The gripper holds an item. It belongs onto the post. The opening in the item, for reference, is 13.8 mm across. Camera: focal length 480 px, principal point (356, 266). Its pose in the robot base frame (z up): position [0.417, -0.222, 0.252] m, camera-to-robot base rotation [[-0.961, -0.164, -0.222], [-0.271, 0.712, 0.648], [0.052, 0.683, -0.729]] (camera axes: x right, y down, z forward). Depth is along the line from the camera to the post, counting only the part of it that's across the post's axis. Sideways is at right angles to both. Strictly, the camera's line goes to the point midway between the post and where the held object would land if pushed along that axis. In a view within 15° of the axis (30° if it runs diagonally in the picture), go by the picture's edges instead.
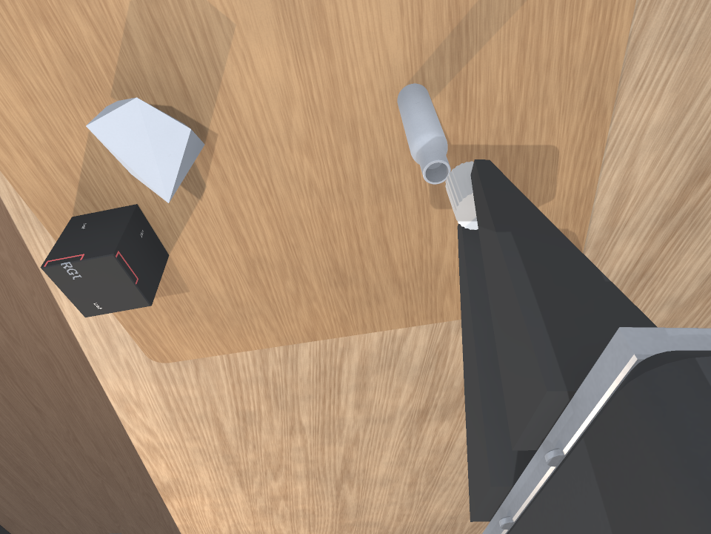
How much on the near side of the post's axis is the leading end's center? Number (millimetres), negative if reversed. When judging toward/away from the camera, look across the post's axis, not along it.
+1.2
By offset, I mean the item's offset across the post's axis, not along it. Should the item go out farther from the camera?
Yes
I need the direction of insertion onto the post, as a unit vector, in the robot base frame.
[0.00, 0.00, -1.00]
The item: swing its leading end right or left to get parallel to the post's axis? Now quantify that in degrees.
0.0°
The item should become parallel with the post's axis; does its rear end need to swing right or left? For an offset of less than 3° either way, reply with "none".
none
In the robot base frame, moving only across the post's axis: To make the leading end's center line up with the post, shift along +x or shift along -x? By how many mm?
7.4 mm +x
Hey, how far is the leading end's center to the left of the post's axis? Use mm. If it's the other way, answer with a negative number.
-10.7
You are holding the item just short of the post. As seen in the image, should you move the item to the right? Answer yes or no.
No
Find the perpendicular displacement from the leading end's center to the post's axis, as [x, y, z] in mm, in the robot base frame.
[7.4, 7.7, 0.0]
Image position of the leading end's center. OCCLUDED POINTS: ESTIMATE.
(467, 181)
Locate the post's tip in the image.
(436, 172)
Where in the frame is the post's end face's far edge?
(441, 183)
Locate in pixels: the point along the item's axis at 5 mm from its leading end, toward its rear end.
(470, 188)
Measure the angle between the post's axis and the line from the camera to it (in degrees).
34.3
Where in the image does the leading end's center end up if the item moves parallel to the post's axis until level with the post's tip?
(459, 161)
